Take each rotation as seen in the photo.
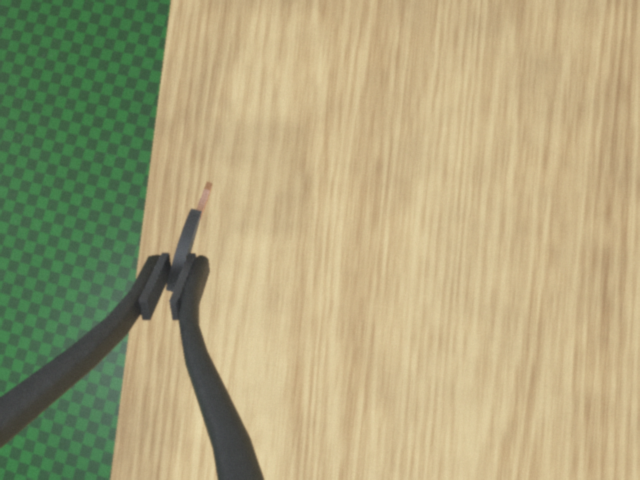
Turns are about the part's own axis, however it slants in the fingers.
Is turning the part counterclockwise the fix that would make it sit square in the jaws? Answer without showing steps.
Yes
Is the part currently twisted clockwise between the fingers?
Yes
